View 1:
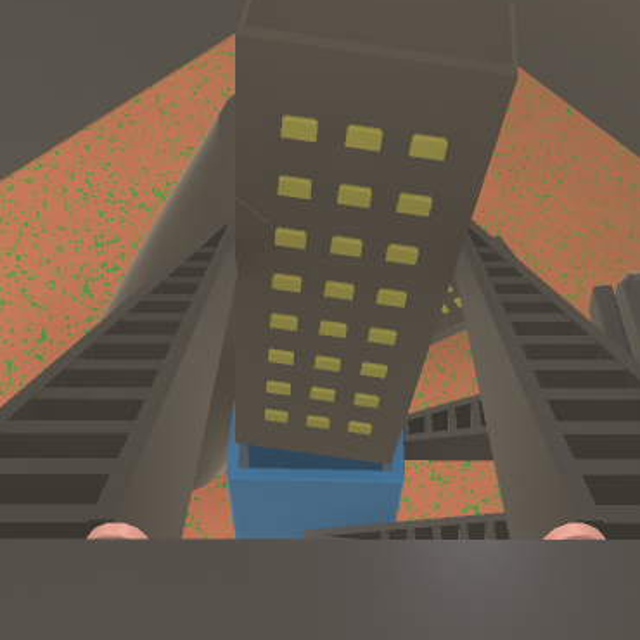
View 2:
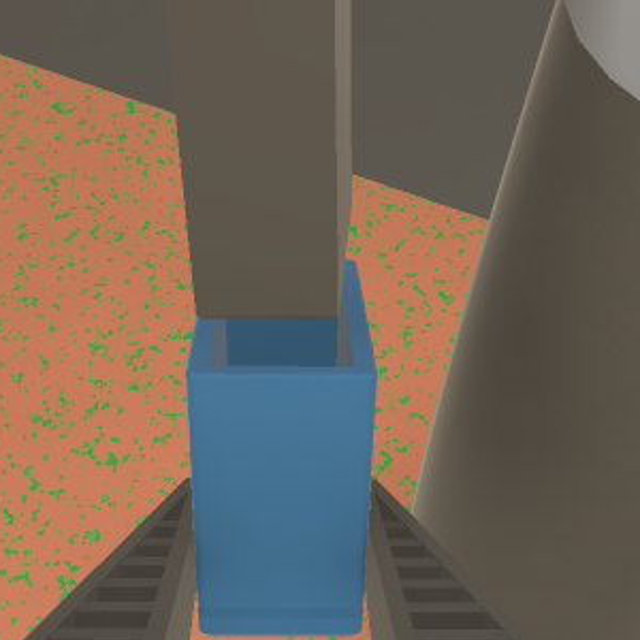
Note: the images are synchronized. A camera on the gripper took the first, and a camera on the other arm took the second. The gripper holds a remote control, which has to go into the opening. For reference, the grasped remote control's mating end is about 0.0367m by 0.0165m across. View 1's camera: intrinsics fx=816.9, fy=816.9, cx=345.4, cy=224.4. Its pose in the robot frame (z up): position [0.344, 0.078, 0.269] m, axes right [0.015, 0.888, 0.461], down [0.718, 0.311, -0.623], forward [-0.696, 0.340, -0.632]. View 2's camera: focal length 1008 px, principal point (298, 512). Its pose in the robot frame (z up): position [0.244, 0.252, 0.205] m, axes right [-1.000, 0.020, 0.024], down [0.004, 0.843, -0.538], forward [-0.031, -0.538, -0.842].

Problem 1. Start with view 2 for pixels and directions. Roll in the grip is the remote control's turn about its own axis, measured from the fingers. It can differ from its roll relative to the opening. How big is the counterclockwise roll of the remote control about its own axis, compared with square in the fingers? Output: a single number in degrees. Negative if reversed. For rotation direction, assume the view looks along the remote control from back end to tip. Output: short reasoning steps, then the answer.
Across its tip, its midline runs from (226, 261) to (339, 261)
Square in the fingers, that would run from (226, 263) to (339, 258)
So it's rolled about 6° clockwise
So: -6

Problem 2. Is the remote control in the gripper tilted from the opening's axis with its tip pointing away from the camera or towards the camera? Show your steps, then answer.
Tip at (282, 261)
20 mm back along its center line: (274, 99)
If it were straight, that would be at (283, 97)
The difference has a component of 2.0 px towards the camera
At about 1.57 px/mm, that's 2.0 / 1.57 = 1.3 mm
Its back end leans asin(1.3 / 20) = 4° that way, so its tip points away from the camera
So: away

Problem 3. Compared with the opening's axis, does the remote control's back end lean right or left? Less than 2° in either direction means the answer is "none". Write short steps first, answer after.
Tip at (282, 261)
20 mm back along its center line: (274, 99)
If it were straight, that would be at (283, 97)
The difference has a component of 8.3 px left
At about 8.42 px/mm, that's 8.3 / 8.42 = 1.0 mm
Its back end leans asin(1.0 / 20) = 3° that way, so its tip points right
So: left

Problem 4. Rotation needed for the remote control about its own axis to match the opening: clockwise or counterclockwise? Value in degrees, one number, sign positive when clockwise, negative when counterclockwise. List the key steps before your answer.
Across its tip, its midline runs from (226, 261) to (339, 261)
Matched to the opening, that would run from (226, 263) to (339, 259)
So it's rolled about 6° clockwise
So: -6

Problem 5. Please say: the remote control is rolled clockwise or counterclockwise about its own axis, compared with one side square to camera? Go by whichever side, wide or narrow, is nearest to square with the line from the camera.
clockwise
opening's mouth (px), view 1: (316, 437)
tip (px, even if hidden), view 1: (317, 423)
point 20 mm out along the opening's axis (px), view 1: (317, 392)
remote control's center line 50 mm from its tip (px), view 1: (336, 301)
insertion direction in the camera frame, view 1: [-0.04, 0.70, 0.72]
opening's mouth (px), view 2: (282, 308)
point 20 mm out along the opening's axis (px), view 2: (282, 153)
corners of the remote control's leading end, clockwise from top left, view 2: (243, 214), (345, 214), (331, 319), (205, 319)
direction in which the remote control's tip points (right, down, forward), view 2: [0.04, 0.81, 0.59]
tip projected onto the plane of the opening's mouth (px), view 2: (282, 308)
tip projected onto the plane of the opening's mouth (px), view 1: (316, 437)

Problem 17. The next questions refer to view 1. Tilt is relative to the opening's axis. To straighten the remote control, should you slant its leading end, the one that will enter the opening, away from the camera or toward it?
toward
